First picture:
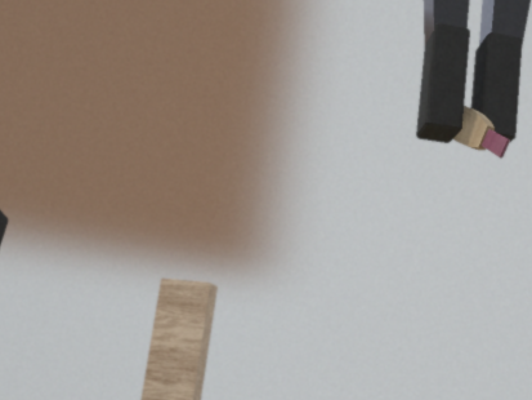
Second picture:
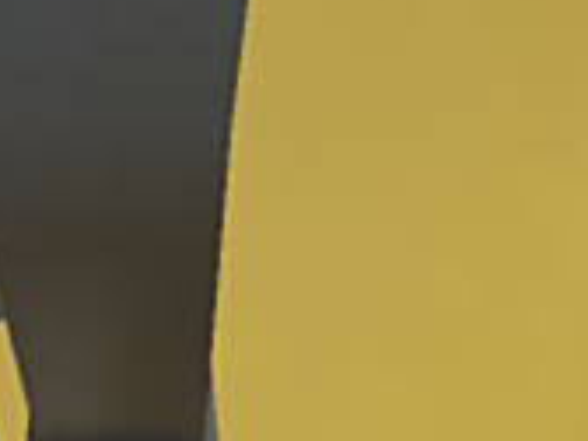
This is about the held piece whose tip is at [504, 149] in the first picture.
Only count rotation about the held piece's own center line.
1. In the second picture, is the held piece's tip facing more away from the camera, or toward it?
away

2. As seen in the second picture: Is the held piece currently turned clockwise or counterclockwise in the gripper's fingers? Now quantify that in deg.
counterclockwise, 13 deg

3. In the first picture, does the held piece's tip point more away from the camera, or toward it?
toward

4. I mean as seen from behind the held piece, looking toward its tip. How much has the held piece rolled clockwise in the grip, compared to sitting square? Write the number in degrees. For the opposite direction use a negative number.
-13
